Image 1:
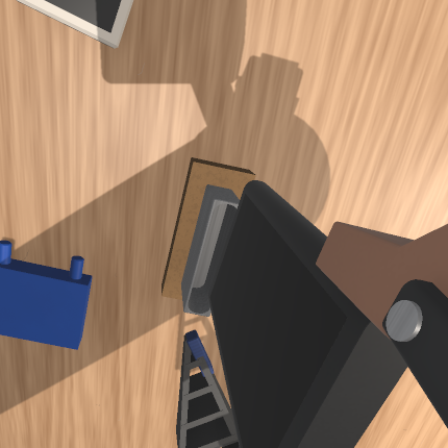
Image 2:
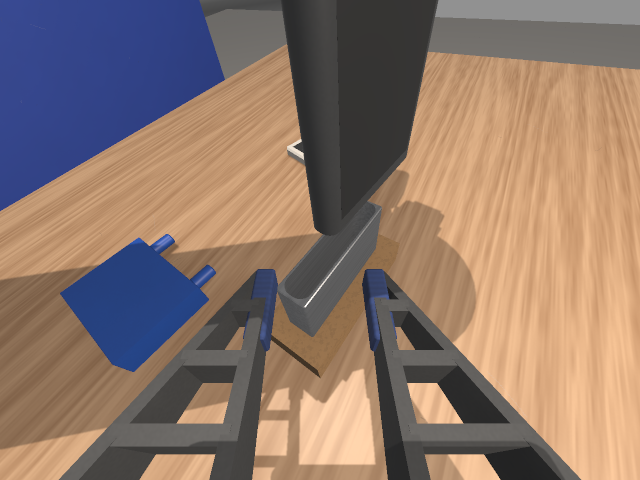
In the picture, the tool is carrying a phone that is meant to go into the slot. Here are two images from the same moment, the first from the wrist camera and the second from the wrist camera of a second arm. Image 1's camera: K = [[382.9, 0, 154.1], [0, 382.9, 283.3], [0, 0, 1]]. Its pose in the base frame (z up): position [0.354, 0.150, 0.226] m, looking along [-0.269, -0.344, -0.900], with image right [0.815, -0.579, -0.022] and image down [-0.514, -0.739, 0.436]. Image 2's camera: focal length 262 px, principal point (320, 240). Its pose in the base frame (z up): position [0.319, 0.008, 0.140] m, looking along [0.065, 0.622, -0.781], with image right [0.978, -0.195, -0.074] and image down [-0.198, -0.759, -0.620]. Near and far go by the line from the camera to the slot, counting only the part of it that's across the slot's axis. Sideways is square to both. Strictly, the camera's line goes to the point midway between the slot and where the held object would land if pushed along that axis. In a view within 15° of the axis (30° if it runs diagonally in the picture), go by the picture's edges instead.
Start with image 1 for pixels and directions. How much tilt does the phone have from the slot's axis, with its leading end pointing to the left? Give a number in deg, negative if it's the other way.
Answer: 0

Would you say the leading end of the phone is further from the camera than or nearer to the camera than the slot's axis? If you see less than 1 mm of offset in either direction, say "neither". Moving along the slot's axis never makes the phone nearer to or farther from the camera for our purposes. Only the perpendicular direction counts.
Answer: Nearer

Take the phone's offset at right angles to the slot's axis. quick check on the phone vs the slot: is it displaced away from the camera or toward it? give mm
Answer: toward the camera, 11.6 mm

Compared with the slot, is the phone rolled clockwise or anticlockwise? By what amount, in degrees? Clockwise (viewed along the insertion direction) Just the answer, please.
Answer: Clockwise, 2°

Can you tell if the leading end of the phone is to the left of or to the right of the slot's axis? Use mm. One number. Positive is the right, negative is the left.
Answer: 12.8
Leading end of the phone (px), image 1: (236, 247)
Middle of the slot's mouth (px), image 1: (211, 262)
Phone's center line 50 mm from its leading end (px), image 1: (263, 304)
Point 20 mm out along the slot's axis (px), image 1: (216, 279)
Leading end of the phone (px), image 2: (364, 186)
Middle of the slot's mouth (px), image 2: (334, 243)
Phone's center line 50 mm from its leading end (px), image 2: (375, 27)
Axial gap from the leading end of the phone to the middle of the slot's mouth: 20.8 mm
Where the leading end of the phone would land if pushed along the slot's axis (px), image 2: (362, 222)
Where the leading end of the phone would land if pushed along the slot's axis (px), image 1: (228, 231)
